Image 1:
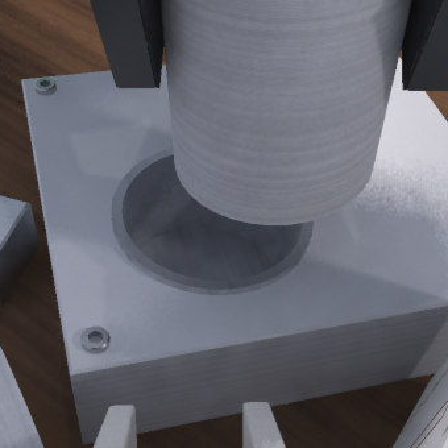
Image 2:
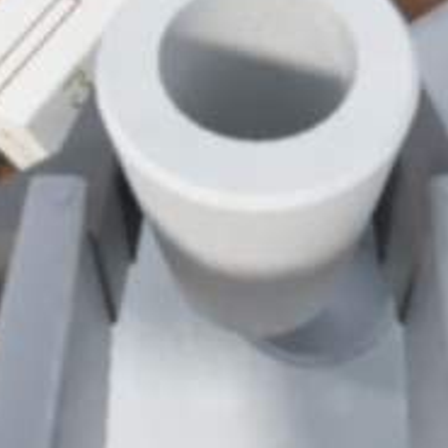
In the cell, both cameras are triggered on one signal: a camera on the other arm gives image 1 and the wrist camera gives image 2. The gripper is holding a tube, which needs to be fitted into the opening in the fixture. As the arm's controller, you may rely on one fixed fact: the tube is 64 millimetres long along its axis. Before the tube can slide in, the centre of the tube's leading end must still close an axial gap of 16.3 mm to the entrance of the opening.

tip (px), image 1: [272, 154]
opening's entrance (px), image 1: [212, 209]
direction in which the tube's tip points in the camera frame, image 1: [0.06, 0.59, 0.80]
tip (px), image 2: [257, 241]
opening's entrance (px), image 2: [309, 266]
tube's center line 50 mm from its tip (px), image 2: [257, 115]
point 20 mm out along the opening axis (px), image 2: [306, 235]
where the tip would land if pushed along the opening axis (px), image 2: [265, 265]
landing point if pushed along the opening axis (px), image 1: [260, 216]

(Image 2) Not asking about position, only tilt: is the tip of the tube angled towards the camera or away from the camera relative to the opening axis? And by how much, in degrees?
away, 1°

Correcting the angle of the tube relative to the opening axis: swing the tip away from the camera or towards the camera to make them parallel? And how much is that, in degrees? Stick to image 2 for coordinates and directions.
towards, 1°

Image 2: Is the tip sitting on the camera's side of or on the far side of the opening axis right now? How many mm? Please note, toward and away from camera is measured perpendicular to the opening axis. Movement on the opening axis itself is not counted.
far side, 2.2 mm

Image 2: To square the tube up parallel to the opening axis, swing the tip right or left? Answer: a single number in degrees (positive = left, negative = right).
-6

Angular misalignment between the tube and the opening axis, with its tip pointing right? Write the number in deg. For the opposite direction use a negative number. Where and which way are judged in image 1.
6

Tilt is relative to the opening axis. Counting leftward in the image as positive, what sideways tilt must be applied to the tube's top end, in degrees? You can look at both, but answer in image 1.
-6°
